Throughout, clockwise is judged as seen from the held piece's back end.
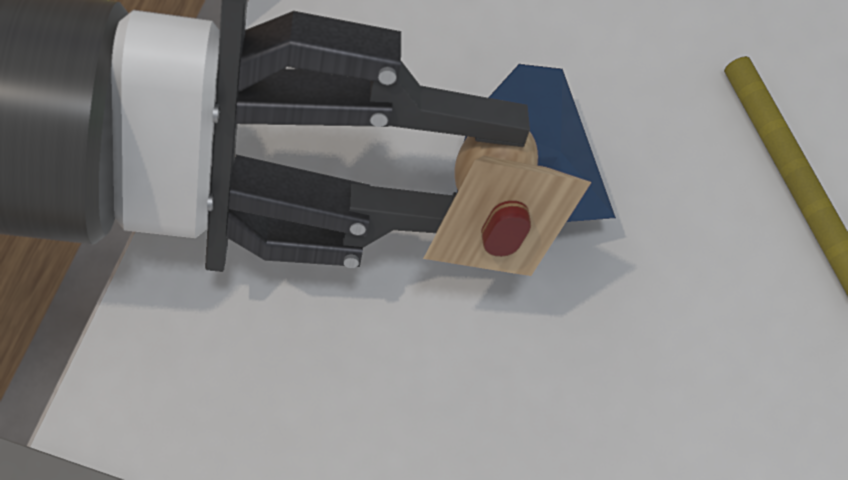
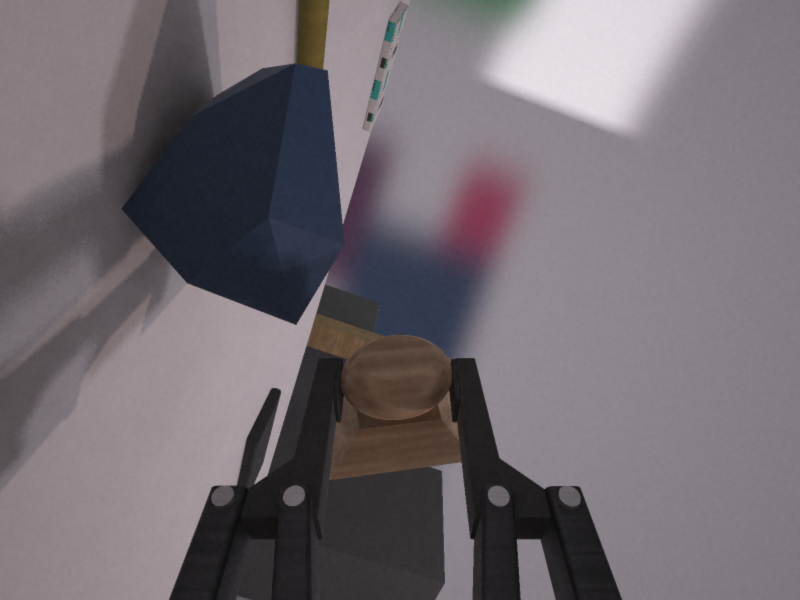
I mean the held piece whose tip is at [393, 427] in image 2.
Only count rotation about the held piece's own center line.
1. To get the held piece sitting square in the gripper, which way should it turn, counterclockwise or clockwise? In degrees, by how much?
clockwise, 9°
